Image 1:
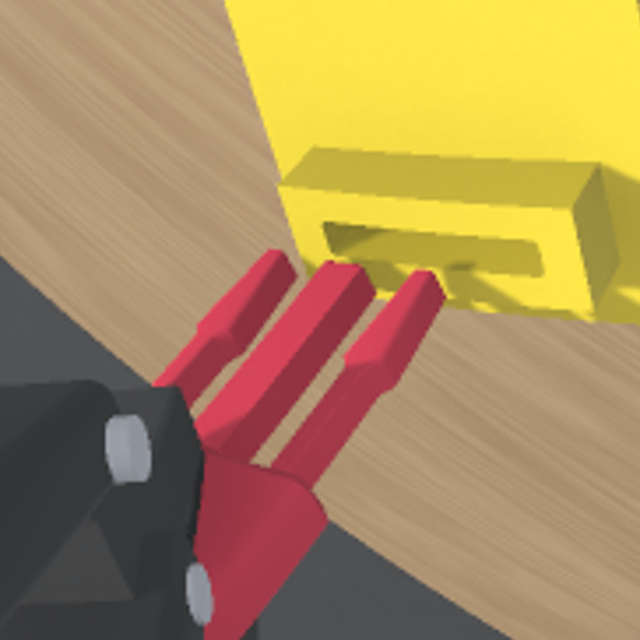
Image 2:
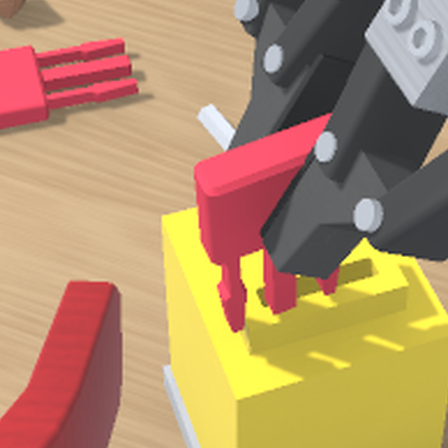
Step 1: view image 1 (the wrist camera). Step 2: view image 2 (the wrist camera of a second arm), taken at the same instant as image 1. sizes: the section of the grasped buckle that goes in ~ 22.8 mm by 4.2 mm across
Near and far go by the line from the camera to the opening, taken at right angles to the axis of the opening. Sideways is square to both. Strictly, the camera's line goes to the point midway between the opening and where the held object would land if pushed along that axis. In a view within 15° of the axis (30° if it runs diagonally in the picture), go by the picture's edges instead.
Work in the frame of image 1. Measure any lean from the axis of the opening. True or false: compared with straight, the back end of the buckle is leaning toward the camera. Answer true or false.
false

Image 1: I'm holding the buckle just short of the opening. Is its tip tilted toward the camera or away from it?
Toward the camera.

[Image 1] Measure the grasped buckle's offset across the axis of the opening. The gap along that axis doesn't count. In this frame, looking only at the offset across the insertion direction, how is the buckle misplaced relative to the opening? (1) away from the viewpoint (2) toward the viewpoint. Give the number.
1

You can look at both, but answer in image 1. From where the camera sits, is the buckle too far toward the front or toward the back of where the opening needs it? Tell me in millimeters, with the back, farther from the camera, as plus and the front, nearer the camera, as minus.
+8.1 mm

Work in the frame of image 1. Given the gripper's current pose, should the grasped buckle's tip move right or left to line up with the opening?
right

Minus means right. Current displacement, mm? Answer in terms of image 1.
4.4 mm

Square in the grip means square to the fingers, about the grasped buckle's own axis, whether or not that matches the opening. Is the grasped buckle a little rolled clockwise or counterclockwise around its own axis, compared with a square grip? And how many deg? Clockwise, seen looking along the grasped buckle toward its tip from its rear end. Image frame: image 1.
4° counterclockwise
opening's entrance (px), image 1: [429, 250]
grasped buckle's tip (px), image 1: [353, 273]
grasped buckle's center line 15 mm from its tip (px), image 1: [270, 382]
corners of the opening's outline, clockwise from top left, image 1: [320, 220], [537, 240], [546, 278], [331, 255]
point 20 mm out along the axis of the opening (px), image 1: [322, 387]
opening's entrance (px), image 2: [317, 281]
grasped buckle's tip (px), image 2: [280, 303]
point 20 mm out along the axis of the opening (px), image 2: [320, 207]
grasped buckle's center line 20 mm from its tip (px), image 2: [279, 243]
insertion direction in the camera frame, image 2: [0.00, 0.76, 0.65]
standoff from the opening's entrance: 1.2 mm
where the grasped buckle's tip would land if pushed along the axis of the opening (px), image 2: [280, 307]
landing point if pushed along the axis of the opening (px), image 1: [359, 266]
